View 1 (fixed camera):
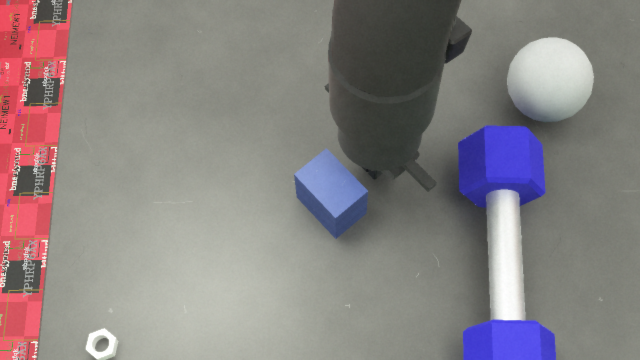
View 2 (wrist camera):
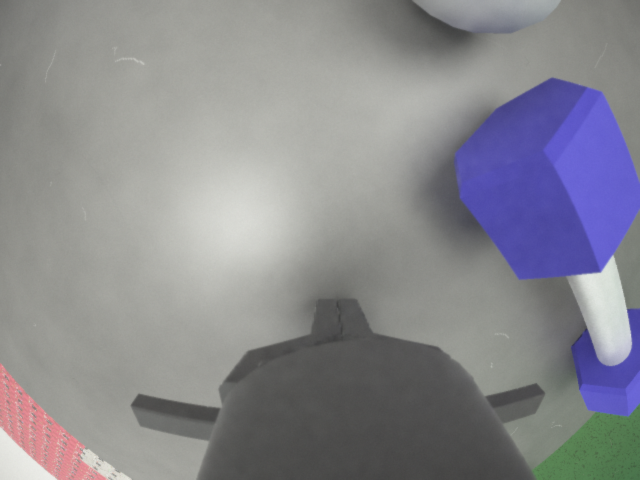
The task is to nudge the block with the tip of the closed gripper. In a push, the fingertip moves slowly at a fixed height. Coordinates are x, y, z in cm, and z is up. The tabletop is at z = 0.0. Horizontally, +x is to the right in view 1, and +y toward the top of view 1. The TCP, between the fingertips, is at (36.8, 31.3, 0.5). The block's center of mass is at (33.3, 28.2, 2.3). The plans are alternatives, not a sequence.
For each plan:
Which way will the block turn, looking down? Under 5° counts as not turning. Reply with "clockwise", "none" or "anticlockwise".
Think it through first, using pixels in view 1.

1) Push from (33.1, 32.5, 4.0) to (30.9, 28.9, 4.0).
Center of mass: (331, 194)
Path: (327, 132) to (298, 177)
Looking along the push, its line passes 2.4 cm right of the center of mass.
Pushing on the right turns it counterclockwise.
Answer: anticlockwise

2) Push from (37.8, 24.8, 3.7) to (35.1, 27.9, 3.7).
Center of mass: (331, 194)
Path: (393, 230) to (355, 191)
Looking along the push, its line passes 1.1 cm right of the center of mass.
Pushing on the right turns it counterclockwise.
Answer: anticlockwise

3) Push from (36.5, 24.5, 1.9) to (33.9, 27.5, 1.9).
Center of mass: (331, 194)
Path: (375, 242) to (339, 205)
The line of the push goes through the center of mass.
That leaves almost no lever to turn it.
Answer: none
